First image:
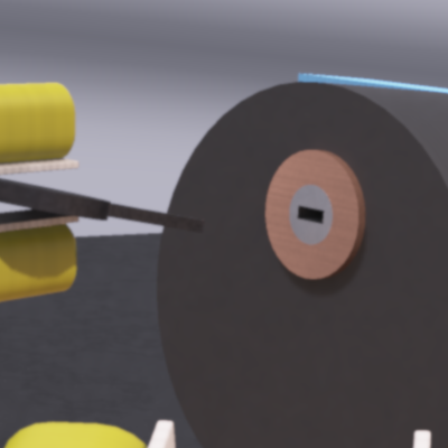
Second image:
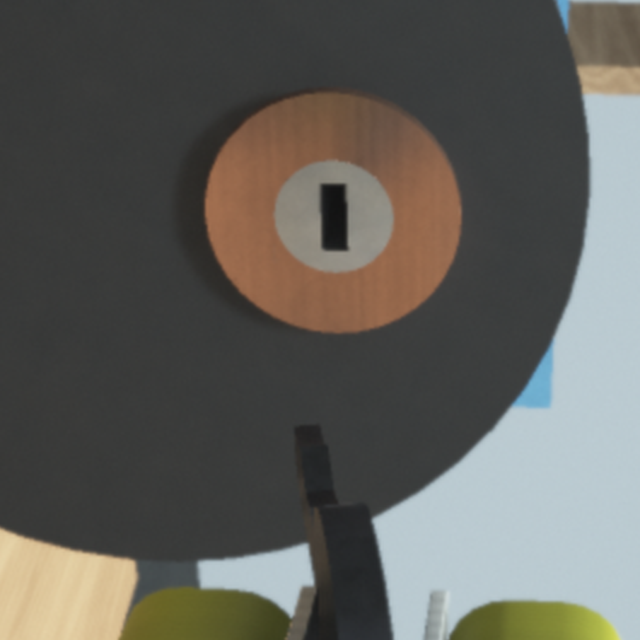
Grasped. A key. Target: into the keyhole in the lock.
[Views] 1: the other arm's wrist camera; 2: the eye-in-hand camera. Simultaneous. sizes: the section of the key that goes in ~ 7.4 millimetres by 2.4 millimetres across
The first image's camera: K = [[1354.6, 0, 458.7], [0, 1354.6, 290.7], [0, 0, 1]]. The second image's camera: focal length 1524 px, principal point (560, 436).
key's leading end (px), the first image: (199, 225)
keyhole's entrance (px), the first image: (310, 214)
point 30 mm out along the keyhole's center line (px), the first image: (208, 217)
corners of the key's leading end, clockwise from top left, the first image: (197, 218), (204, 220), (202, 232), (194, 230)
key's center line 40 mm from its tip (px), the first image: (29, 195)
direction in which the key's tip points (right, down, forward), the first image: [0.59, 0.10, 0.80]
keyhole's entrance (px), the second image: (334, 217)
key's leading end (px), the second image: (307, 435)
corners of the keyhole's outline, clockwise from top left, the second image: (319, 183), (346, 184), (348, 250), (321, 250)
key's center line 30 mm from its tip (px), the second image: (340, 618)
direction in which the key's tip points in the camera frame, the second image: [-0.23, -0.47, 0.85]
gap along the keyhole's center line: 38.7 mm
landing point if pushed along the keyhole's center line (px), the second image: (332, 276)
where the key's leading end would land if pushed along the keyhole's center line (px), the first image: (334, 221)

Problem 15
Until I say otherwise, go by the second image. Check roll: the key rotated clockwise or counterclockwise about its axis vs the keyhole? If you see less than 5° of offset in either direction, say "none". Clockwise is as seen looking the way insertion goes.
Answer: none

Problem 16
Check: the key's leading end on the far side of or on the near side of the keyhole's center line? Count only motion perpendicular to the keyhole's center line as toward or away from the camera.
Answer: far side

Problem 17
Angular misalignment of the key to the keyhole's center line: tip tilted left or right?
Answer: left

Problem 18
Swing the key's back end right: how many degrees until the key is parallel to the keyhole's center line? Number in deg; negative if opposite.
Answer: -9

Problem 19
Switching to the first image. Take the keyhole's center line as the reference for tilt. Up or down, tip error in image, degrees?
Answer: Down 9°

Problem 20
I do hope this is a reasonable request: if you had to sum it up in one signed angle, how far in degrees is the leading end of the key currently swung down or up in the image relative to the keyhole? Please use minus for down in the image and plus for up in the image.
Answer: -9°
